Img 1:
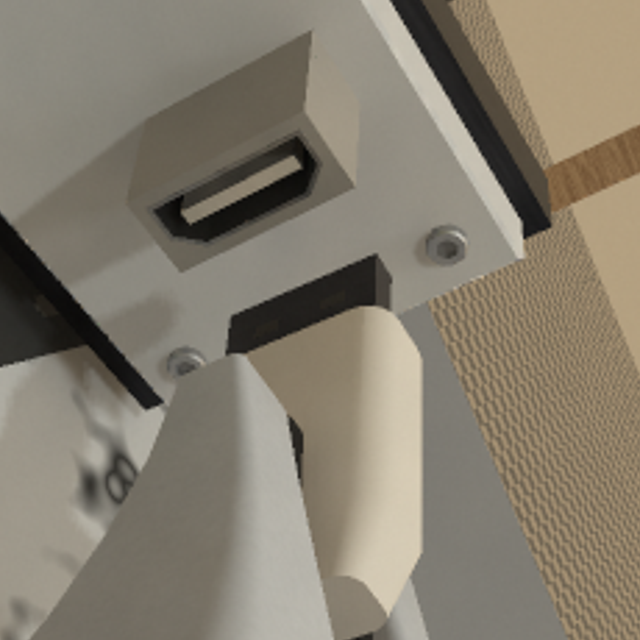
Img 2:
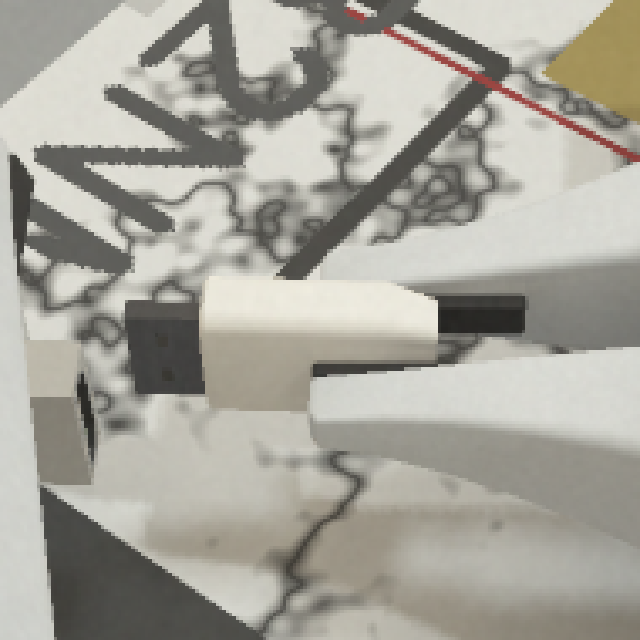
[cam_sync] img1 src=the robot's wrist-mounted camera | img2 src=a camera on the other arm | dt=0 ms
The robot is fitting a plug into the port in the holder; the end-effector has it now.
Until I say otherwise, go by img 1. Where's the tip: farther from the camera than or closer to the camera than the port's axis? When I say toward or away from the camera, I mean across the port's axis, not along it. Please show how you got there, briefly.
Img 1: tip at [315, 302], port at [239, 195]
Img 2: tip at [131, 341], port at [86, 415]
Let g be the gap along the axis, d the offset away from img 1's camera, and s the offset to the right in img 1
s ≈ 7.3 mm
In img 1 it looks 7.7 mm out along the axis: 0.55 g + 0.83 d - 0.04 s = 7.7
In img 2 it looks 5.0 mm out along the axis: 0.98 g + 0.18 d - 0.05 s = 5.0
Solving: g = 4.2 mm, d = 6.8 mm
So: Farther

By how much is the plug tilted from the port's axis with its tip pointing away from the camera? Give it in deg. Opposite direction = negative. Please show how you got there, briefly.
If it were straight, the plug would be seen about 37° from end-on
It's seen about 37° from end-on
Its rear end leans 37 - 37 = 0°
So: 0
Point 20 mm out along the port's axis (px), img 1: [217, 346]
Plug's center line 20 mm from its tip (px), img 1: [303, 463]
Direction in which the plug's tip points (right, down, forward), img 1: [0.03, -0.71, 0.71]
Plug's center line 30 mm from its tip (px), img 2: [383, 349]
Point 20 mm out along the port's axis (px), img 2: [256, 420]
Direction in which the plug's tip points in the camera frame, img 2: [-1.00, -0.04, 0.08]
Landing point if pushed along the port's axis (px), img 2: [95, 340]
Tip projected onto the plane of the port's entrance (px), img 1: [317, 272]

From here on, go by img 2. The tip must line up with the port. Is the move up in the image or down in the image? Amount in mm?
Down, 8.8 mm

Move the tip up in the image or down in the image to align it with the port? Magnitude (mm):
Down, 8.8 mm
